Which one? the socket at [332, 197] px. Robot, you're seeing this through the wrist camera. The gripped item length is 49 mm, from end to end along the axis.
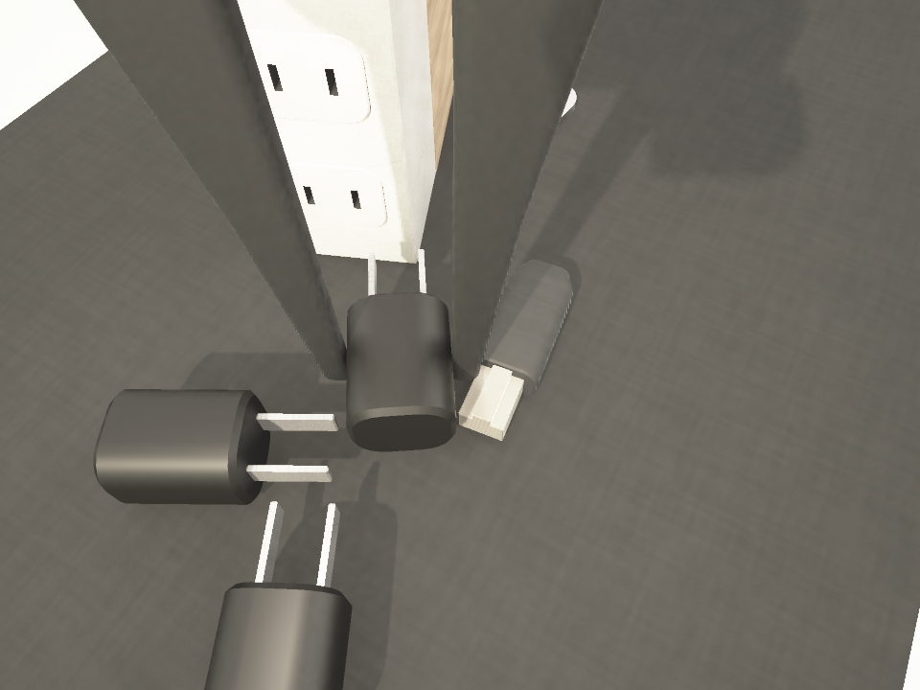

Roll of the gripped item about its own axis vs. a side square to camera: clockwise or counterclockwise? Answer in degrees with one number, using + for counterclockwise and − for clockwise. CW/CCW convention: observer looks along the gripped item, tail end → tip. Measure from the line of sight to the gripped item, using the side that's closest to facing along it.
3
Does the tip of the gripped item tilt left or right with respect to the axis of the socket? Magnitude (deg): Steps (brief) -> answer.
Tip at (396, 256)
30 mm back along its center line: (400, 358)
If it were straight, that would be at (373, 355)
The difference has a component of 25.8 px right
At about 4.22 px/mm, that's 25.8 / 4.22 = 6.1 mm
Its tail end leans asin(6.1 / 30) = 12° that way, so its tip points left
=> left, 12 deg
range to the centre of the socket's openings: 18.3 cm
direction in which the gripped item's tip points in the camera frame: [-0.07, -0.87, 0.49]
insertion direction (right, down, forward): [0.13, -0.85, 0.51]
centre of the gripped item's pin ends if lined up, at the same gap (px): (320, 236)
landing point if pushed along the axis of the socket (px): (405, 218)
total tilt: 12 deg
